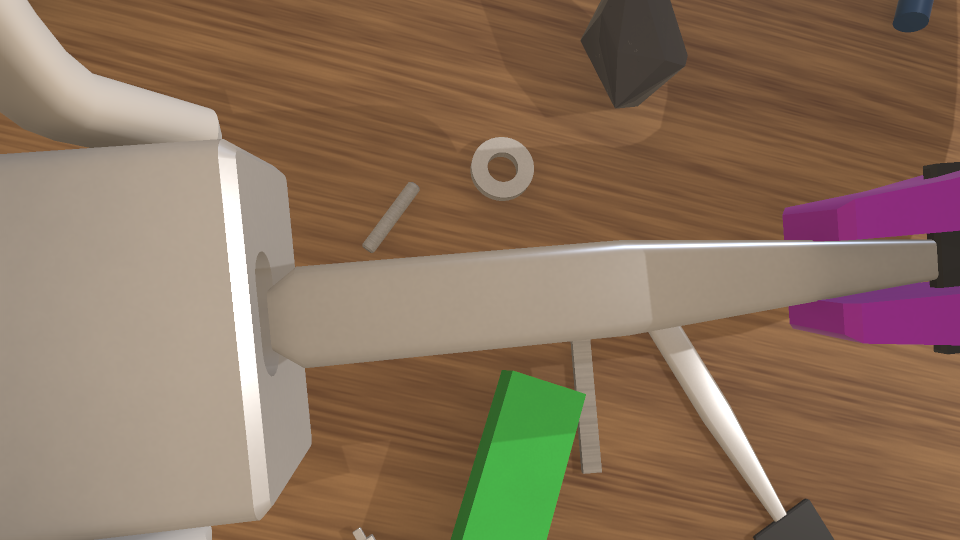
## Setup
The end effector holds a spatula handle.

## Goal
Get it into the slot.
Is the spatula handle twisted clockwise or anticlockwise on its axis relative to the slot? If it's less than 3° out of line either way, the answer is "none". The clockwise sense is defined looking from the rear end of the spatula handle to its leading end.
none

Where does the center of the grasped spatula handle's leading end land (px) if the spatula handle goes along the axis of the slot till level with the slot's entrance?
[263, 320]

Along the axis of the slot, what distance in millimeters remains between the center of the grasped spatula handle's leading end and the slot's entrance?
1.1 mm

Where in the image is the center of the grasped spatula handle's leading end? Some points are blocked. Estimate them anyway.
[271, 320]

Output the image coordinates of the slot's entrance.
[267, 313]

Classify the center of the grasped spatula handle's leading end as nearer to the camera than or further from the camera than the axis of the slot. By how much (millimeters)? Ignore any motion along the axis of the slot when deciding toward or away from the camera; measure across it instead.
2.2 mm nearer

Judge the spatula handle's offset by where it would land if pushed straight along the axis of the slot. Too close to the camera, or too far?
Too close.

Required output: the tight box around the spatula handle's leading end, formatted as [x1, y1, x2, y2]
[266, 289, 275, 350]

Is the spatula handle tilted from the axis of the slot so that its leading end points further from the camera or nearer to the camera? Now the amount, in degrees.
2.1° nearer

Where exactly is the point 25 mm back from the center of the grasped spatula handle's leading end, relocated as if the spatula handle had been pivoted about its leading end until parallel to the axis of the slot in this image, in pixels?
[450, 303]

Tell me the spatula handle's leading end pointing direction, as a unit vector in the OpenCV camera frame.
[-0.99, 0.08, -0.11]
